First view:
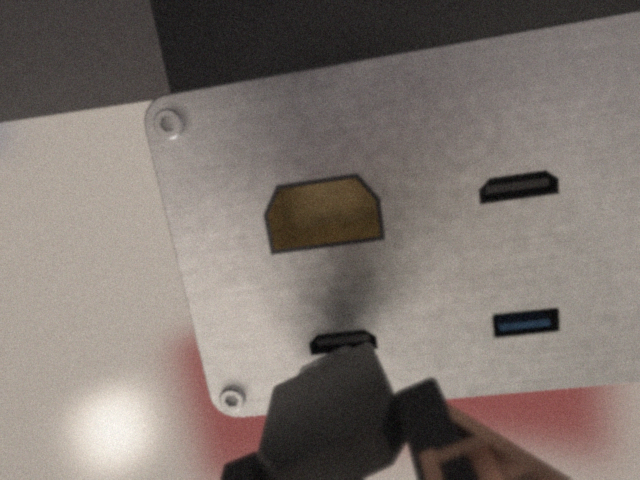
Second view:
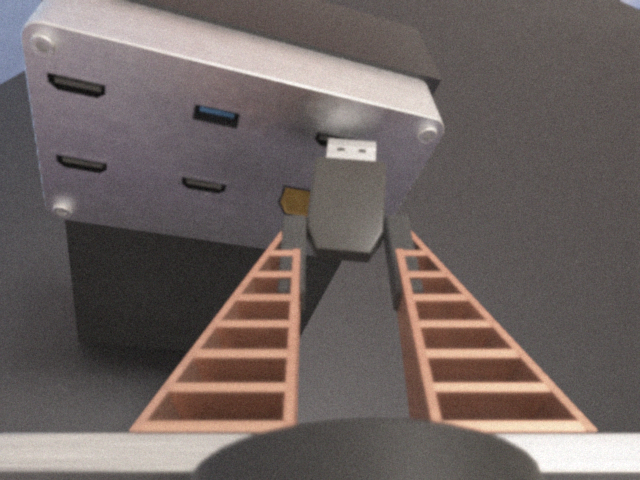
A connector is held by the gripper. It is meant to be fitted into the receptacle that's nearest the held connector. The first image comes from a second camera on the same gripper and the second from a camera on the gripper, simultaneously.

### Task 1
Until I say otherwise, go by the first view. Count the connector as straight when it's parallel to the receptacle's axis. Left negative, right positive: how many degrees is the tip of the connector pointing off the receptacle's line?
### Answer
-4°
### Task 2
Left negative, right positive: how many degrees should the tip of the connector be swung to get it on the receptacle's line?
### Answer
4°
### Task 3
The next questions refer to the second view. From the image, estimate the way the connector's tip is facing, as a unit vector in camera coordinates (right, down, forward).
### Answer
[0.10, -0.83, 0.54]
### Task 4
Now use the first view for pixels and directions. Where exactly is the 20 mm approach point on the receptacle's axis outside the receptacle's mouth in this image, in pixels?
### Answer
(338, 398)
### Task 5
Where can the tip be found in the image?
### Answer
(327, 365)
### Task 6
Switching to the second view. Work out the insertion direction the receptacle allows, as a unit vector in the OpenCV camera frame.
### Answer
[-0.07, -0.74, 0.66]
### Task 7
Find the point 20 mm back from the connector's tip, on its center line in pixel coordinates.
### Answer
(347, 197)
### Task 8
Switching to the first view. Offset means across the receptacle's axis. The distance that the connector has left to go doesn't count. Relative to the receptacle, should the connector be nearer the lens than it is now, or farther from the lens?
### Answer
Nearer
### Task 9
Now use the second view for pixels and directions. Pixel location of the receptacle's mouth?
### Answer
(336, 142)
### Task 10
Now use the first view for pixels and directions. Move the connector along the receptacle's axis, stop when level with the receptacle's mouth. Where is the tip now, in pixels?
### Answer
(328, 356)
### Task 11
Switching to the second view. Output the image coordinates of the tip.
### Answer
(351, 144)
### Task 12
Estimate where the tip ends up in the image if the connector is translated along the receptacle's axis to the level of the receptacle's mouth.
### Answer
(350, 137)
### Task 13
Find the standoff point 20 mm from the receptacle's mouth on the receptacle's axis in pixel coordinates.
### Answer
(343, 186)
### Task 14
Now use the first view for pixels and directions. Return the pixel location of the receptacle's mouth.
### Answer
(342, 341)
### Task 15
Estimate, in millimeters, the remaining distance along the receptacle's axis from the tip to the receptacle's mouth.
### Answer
4 mm
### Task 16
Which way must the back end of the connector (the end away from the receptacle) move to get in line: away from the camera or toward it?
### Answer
Away from the camera
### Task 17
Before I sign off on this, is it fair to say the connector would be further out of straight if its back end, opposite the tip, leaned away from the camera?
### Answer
No
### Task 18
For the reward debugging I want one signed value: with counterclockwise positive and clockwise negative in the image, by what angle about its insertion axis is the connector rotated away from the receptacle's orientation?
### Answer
17°
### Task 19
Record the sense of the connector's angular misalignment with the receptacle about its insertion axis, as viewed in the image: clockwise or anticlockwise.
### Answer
anticlockwise
